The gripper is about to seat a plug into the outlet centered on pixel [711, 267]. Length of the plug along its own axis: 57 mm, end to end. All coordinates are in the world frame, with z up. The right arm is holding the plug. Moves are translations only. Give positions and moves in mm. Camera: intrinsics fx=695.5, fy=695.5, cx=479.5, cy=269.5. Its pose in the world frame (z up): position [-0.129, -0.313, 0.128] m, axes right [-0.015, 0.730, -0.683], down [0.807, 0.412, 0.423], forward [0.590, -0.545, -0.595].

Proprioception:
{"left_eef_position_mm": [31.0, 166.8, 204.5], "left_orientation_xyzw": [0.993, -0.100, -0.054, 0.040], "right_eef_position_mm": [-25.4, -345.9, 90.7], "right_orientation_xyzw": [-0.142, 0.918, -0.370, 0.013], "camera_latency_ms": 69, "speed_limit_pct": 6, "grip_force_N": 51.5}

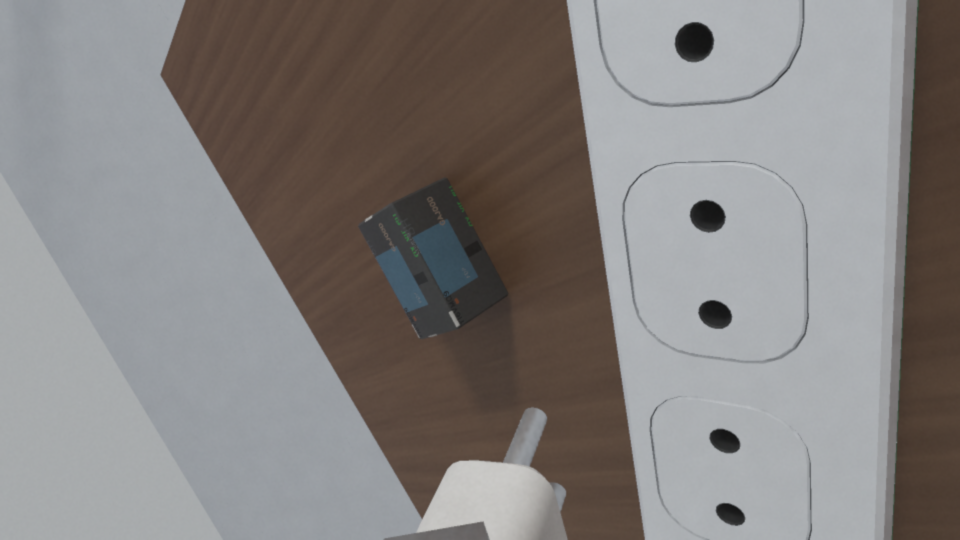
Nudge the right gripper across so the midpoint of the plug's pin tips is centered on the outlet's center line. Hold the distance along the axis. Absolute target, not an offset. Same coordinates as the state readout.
[-61.5, -330.1, 85.4]
